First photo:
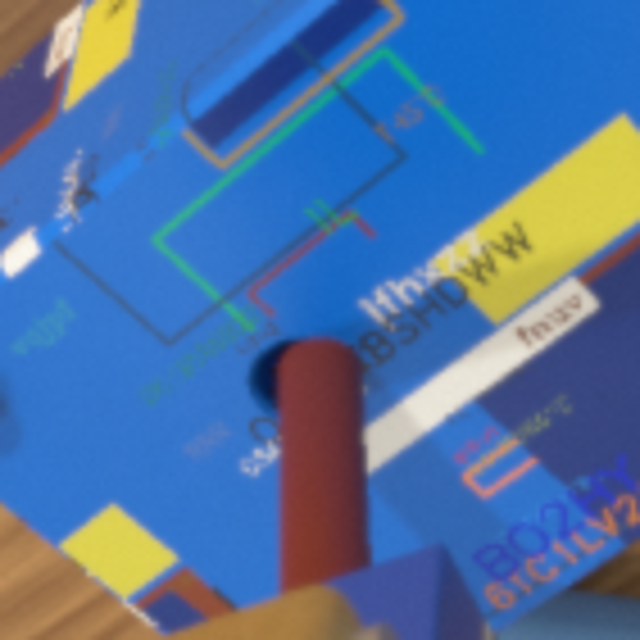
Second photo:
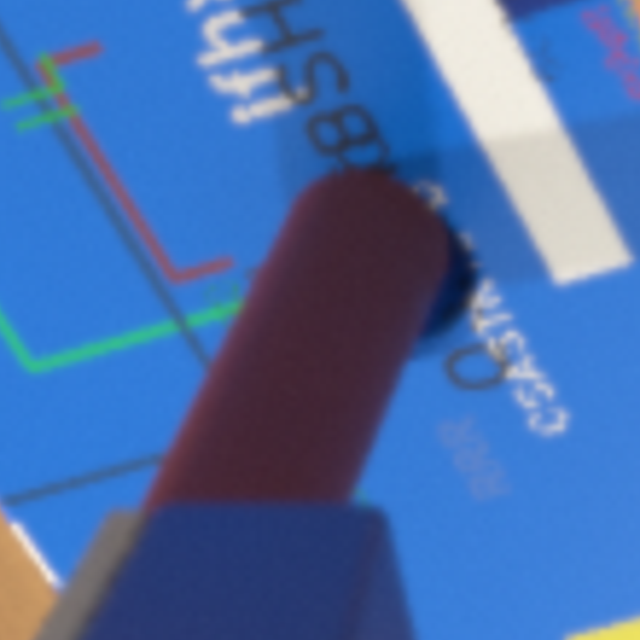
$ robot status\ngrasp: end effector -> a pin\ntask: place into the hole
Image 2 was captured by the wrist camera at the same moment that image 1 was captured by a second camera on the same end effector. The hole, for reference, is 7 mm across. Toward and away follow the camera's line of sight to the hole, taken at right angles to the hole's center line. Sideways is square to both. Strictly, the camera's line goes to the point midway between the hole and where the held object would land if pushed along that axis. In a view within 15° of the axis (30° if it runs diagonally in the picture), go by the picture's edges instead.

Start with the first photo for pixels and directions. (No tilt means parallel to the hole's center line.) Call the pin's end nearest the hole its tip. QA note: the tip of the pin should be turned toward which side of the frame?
Right

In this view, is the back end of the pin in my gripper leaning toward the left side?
No

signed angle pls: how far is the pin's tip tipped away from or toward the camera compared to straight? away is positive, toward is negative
-2°

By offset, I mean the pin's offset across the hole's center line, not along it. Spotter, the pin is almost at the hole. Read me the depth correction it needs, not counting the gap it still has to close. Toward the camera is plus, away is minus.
-1.2 mm

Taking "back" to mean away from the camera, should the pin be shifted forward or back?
back

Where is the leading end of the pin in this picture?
(320, 372)

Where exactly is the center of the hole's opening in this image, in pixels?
(301, 382)

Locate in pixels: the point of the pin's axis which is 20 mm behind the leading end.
(325, 544)

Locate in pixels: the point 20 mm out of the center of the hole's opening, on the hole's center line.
(291, 545)

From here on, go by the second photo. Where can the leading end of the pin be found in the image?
(367, 240)

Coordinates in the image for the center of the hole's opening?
(387, 275)

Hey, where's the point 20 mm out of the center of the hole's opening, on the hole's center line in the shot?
(241, 564)

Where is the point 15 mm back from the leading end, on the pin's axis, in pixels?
(277, 439)

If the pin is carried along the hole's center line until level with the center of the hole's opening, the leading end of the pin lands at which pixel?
(369, 236)

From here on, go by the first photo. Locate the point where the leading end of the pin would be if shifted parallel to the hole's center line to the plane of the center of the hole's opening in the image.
(320, 370)

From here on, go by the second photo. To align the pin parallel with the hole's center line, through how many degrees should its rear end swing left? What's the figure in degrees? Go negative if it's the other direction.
2

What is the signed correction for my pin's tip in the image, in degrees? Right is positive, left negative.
2°

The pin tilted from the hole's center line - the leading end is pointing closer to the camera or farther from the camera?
Farther

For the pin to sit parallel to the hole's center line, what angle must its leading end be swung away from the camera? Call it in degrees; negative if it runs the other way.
-3
